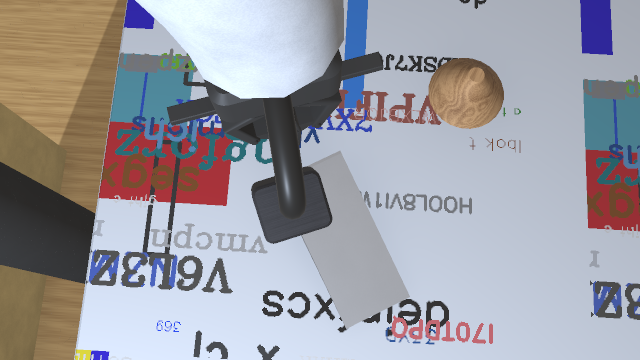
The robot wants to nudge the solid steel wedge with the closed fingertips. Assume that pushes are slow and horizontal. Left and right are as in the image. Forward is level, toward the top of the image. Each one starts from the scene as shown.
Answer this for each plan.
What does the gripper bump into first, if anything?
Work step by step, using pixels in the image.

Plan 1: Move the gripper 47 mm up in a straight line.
Path of the gripper's tip: [284, 133] to [280, 110]
Height above the table: 8 mm to 56 mm
Nothing is in the way.
Answer: Nothing

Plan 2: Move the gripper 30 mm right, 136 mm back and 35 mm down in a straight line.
Path of the gripper's tip: [284, 133] to [327, 332]
Height above the table: 8 mm to -27 mm
After 21 mm, a finger hits the solid steel wedge at [310, 165].
Answer: The solid steel wedge
